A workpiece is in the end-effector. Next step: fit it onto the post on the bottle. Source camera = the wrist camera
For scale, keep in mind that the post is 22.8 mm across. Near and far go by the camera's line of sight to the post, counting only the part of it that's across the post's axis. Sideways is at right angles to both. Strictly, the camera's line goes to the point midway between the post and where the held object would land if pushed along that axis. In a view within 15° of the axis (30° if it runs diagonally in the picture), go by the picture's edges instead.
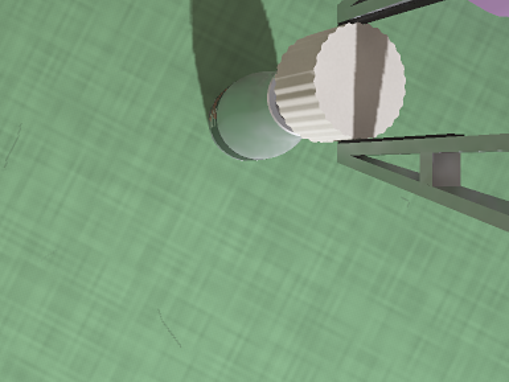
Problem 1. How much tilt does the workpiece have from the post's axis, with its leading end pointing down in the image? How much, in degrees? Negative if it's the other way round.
-9

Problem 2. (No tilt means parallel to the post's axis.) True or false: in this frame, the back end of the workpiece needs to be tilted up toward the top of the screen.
True

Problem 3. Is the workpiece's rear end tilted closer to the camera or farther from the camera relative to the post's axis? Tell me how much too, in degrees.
19° farther

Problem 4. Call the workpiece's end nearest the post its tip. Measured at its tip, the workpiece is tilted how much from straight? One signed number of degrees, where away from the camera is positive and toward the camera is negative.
-19°

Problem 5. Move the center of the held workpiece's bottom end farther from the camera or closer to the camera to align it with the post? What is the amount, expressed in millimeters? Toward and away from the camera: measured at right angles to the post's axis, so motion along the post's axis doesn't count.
2 mm farther

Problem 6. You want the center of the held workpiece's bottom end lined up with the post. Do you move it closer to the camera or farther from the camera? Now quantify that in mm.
2 mm farther

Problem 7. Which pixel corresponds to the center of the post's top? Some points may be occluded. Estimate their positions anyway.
[306, 97]

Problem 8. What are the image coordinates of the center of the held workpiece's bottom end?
[319, 88]

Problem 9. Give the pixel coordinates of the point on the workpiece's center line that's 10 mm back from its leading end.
[347, 83]

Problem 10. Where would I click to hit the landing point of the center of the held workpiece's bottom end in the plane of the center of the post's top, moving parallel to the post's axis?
[298, 97]

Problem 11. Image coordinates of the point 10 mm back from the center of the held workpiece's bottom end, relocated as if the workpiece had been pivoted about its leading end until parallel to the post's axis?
[333, 82]

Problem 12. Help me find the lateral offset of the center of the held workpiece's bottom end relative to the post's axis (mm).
3
